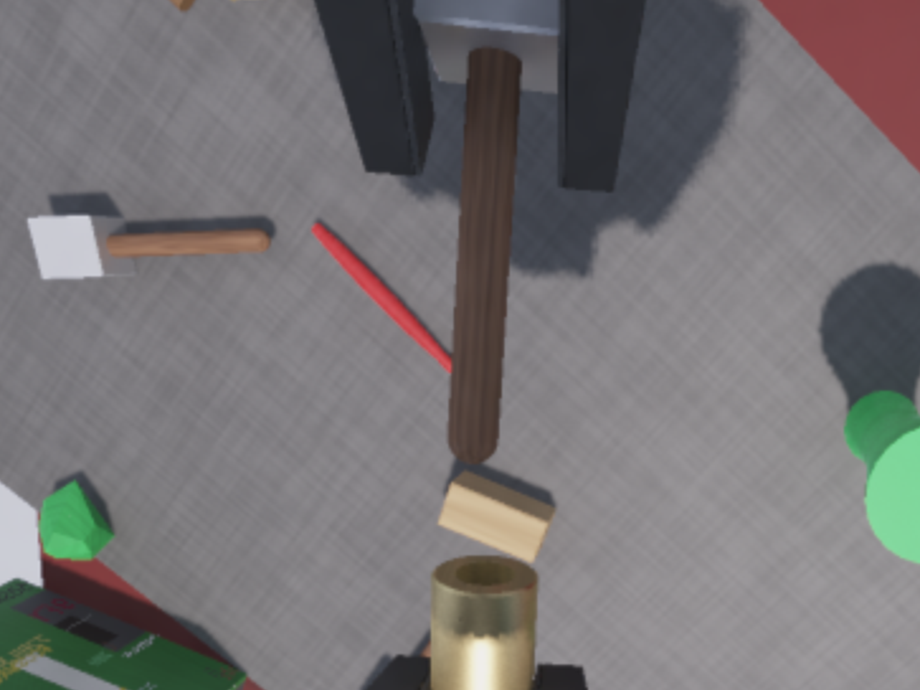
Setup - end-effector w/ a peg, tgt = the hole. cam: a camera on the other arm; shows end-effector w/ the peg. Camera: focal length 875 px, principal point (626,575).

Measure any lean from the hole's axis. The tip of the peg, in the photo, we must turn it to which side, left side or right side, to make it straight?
right
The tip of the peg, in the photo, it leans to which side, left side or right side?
left
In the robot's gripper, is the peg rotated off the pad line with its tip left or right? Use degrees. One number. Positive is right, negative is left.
-1
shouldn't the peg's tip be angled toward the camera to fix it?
no
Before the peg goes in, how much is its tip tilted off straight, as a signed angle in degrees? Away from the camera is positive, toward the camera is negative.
-15°
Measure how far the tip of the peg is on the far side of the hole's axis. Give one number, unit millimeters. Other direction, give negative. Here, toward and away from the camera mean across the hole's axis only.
1.0
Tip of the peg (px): (471,463)
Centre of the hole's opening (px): (485,573)
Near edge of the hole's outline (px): (485,585)
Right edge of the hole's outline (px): (515,573)
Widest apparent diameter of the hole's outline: 61 px
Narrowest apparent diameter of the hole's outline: 23 px
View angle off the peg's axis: 90°
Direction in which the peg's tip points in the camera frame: [-0.08, 0.99, 0.12]
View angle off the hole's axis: 67°
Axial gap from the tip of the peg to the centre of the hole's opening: 15.3 mm
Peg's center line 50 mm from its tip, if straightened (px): (477,25)
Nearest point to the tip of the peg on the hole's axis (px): (487,466)
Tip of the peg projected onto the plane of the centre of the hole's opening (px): (470,570)
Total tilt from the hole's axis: 15°
